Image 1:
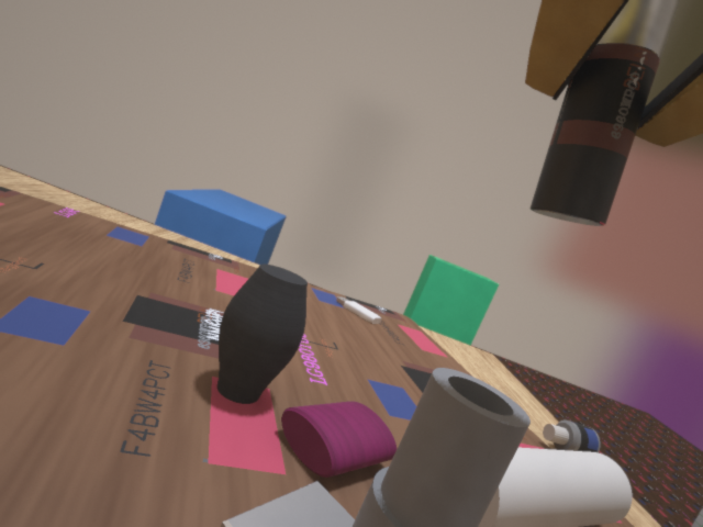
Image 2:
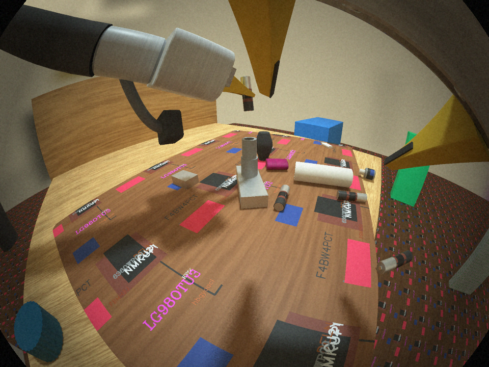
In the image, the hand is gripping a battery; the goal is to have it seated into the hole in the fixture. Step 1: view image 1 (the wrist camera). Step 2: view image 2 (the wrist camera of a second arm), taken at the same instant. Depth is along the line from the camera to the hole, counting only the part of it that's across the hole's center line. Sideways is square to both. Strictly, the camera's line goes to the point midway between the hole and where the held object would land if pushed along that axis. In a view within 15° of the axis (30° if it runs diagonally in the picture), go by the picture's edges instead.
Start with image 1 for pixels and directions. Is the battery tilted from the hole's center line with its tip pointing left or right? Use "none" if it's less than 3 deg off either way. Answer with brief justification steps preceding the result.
Tip at (565, 218)
30 mm back along its center line: (613, 68)
If it were straight, that would be at (635, 74)
The difference has a component of 22.3 px left
At about 5.66 px/mm, that's 22.3 / 5.66 = 3.9 mm
Its top leans asin(3.9 / 30) = 7° that way, so its tip points right
Answer: right

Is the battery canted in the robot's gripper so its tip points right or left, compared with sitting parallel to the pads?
right
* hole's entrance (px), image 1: (480, 394)
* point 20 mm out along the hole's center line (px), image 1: (520, 312)
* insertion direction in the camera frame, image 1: [-0.38, 0.92, 0.14]
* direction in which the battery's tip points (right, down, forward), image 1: [-0.25, 0.96, 0.13]
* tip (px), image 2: (248, 110)
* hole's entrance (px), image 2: (249, 138)
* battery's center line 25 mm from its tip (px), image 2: (247, 93)
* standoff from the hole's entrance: 41.4 mm
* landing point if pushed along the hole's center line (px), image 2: (249, 138)
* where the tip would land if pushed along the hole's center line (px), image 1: (480, 395)
